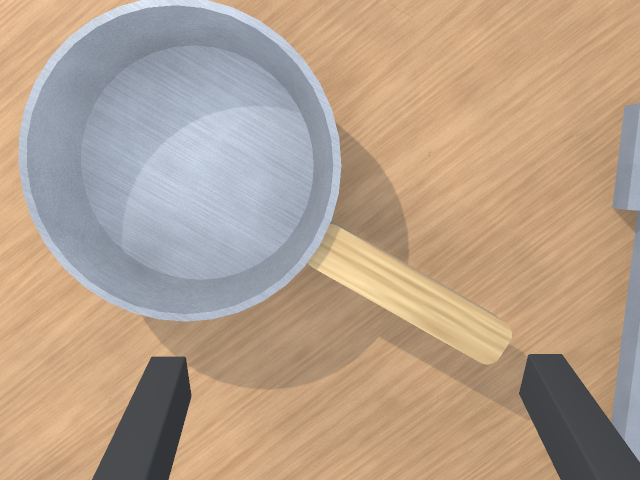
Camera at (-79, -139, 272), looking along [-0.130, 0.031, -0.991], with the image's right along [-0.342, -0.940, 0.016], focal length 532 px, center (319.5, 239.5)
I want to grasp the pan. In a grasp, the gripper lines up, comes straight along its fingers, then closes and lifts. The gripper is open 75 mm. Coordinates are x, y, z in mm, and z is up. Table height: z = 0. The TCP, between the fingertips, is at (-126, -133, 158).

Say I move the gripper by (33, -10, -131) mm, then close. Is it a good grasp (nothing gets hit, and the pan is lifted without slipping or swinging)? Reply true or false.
false

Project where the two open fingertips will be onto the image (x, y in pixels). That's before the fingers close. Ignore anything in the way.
(247, 194) and (410, 194)

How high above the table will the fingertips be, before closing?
27 mm
